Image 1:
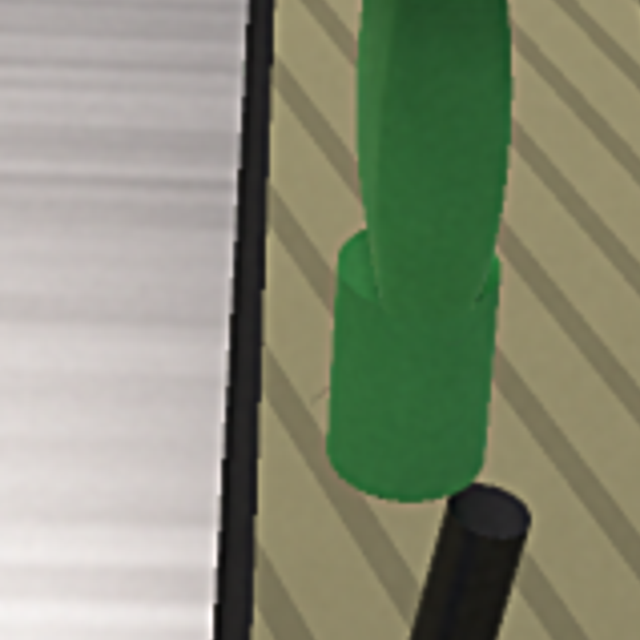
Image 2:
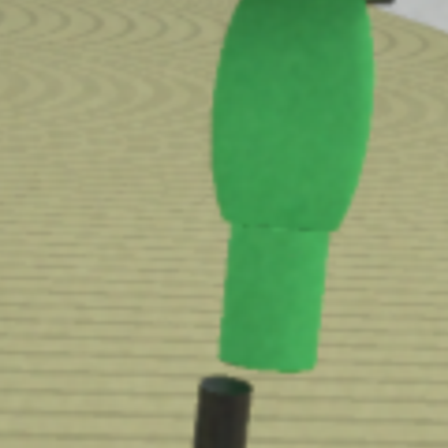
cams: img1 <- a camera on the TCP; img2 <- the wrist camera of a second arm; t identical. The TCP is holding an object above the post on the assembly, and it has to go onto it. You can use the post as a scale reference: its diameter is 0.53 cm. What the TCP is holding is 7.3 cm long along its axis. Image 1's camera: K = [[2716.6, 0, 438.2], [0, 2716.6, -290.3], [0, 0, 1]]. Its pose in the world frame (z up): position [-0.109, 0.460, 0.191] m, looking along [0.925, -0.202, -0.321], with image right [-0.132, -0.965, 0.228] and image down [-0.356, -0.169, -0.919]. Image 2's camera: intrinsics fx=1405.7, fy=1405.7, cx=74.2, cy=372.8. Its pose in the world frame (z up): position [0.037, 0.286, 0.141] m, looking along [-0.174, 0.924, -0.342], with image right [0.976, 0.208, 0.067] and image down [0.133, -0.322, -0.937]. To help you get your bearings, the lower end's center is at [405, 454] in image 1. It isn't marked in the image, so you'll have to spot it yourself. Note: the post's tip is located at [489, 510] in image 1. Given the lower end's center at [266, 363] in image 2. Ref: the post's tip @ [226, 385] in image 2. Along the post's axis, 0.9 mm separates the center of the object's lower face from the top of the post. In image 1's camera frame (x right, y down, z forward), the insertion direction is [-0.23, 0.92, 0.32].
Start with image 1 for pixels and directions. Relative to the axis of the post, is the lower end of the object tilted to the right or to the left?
right

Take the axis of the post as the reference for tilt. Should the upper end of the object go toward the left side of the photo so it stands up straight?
No

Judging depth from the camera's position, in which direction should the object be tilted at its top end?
Away from the camera's position

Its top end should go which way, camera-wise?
Away from the camera.

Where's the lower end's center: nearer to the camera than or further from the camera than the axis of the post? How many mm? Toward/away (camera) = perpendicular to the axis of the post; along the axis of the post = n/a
further, 1.7 mm

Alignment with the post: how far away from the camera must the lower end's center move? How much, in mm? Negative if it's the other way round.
-1.7

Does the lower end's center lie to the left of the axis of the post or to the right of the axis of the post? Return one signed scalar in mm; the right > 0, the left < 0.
-5.9
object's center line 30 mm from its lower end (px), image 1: [436, 26]
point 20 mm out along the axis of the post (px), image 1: [569, 230]
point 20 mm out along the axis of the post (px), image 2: [248, 183]
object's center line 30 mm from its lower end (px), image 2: [297, 58]
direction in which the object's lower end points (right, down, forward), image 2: [-0.08, 0.98, 0.18]
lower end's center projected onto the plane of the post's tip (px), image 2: [265, 372]
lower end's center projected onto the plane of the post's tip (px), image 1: [402, 467]

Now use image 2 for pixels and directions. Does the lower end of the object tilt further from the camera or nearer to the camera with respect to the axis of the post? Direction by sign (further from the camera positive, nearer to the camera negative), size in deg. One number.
-10

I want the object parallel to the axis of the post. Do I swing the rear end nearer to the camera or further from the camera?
nearer

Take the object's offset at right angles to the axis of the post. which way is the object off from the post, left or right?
right
